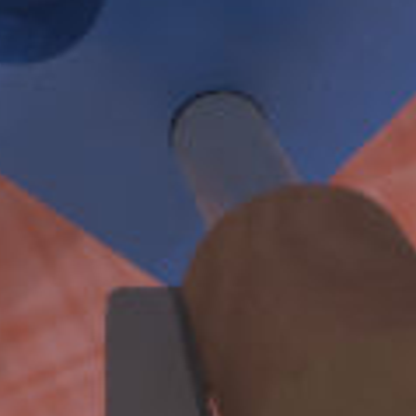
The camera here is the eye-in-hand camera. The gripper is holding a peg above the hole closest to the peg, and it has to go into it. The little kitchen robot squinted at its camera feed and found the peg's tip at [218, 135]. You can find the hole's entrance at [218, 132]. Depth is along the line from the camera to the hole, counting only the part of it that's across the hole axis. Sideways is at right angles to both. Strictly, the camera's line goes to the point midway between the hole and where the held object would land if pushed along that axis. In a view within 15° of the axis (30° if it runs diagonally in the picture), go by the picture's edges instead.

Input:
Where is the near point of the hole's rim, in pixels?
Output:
[202, 92]
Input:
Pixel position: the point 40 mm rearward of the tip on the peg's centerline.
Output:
[351, 390]
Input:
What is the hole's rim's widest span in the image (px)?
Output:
99 px
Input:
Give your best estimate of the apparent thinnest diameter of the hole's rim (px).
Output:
84 px
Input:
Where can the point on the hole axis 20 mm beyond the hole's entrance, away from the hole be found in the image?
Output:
[259, 243]
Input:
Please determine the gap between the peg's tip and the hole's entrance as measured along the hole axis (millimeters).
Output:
1 mm
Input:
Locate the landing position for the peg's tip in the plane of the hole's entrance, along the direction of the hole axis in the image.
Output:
[217, 132]
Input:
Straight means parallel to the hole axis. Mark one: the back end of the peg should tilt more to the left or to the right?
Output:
left
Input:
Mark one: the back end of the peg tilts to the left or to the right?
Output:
right
